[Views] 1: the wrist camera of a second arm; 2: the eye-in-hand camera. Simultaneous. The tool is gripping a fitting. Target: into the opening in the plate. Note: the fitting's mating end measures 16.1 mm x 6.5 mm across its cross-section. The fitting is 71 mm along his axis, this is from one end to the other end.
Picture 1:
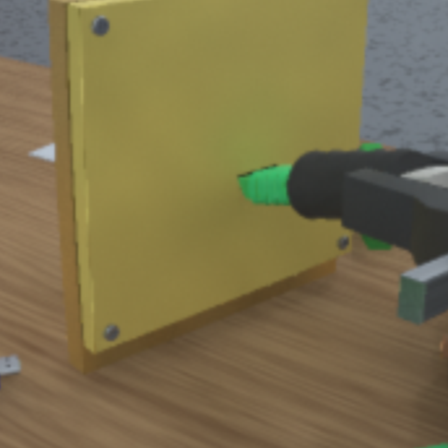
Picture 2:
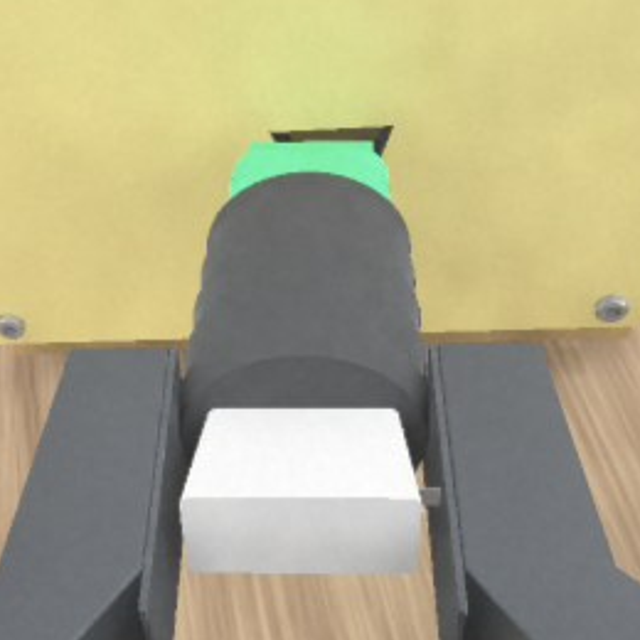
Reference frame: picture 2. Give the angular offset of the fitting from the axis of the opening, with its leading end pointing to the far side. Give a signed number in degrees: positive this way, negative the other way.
17
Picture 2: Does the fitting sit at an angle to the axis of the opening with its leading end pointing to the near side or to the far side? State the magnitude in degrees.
17° to the far side
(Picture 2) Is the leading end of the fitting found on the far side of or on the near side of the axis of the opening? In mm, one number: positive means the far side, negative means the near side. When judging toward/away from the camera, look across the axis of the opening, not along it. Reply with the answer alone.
0.2
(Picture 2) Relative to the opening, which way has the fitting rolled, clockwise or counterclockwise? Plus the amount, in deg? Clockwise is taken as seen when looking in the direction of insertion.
4° clockwise
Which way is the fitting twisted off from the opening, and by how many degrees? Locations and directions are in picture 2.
Clockwise, 4°
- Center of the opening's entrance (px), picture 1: (257, 179)
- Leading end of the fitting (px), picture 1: (257, 184)
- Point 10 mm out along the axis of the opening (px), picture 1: (280, 189)
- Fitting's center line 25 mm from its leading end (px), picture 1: (318, 184)
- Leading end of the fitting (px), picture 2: (310, 164)
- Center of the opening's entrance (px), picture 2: (332, 149)
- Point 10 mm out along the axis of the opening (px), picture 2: (330, 200)
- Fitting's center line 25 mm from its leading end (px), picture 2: (308, 254)
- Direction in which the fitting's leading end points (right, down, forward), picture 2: [0.04, -0.56, 0.82]
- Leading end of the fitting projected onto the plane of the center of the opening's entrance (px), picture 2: (311, 149)
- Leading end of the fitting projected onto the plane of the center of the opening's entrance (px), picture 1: (250, 181)
